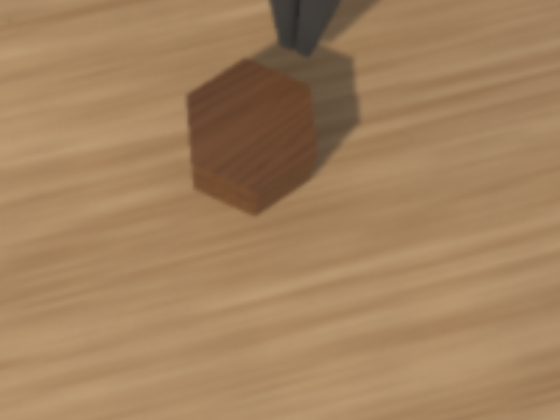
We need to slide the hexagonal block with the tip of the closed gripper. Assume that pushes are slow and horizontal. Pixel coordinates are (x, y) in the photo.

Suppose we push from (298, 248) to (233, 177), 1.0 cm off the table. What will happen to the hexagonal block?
It slides, and turns clockwise by about 30° (seen from above).
